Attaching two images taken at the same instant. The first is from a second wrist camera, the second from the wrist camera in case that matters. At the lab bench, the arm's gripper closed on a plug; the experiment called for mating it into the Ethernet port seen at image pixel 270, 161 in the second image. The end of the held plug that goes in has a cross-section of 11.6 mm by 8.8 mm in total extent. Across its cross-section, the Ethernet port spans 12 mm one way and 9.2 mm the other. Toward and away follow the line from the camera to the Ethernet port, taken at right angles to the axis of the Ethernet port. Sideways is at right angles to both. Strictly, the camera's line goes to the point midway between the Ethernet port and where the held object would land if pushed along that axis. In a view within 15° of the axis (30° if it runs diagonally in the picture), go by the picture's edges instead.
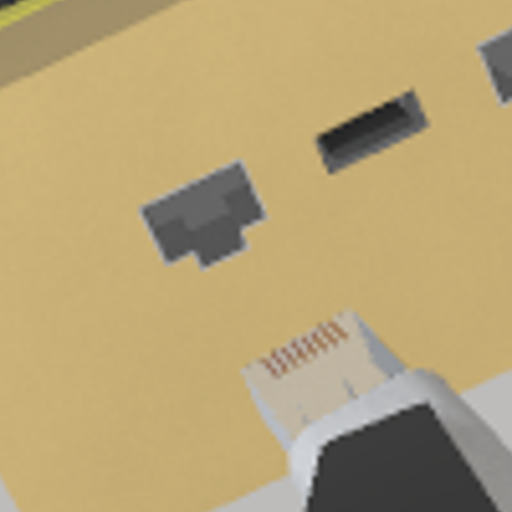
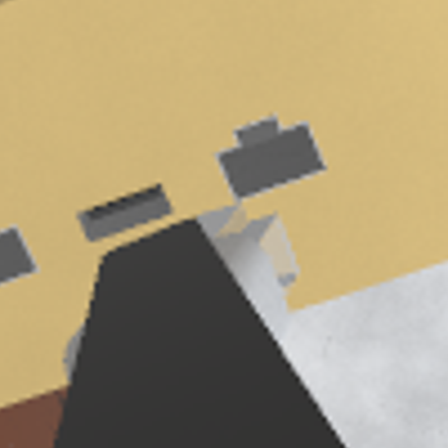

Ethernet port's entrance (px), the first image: [203, 212]
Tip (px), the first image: [306, 364]
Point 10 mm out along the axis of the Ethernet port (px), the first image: [214, 237]
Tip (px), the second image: [237, 255]
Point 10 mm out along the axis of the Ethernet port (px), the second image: [274, 195]
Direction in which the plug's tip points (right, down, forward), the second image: [0.34, -0.23, 0.91]
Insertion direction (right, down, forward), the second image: [0.11, -0.40, 0.91]
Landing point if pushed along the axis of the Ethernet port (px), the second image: [229, 123]
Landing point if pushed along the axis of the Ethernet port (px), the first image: [253, 256]

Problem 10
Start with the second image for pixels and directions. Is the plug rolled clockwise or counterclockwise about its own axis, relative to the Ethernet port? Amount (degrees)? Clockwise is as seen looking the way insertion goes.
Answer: 0°

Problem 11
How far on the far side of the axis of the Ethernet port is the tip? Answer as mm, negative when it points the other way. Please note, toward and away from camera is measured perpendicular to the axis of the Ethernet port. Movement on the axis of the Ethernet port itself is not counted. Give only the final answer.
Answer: -6

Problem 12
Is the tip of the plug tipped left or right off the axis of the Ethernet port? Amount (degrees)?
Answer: Can't tell exactly from this view: somewhere between 4° right and 32° right. I'd look again from closer, or from another side.

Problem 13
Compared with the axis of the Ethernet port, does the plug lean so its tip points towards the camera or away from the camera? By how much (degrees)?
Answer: Unclear from this view: probably between 13° towards and 15° away. I'd look again from closer, or from another side.

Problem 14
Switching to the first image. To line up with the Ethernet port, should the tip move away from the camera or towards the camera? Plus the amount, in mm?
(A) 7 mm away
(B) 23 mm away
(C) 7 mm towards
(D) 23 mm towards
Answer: C

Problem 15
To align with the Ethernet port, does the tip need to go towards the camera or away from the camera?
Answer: Towards

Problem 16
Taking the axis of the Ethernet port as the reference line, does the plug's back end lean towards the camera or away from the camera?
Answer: Away
